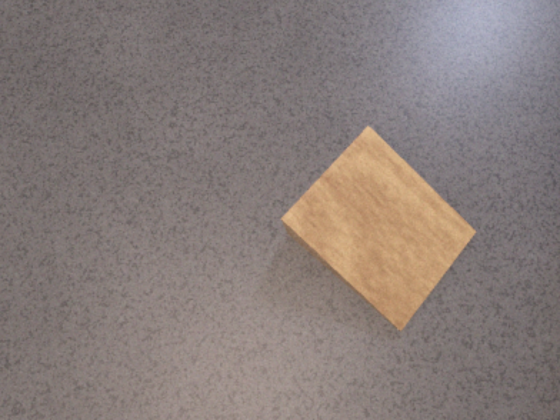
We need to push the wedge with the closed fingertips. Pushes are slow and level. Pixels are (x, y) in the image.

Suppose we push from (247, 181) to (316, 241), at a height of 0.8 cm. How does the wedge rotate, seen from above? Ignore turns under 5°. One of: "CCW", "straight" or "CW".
CCW
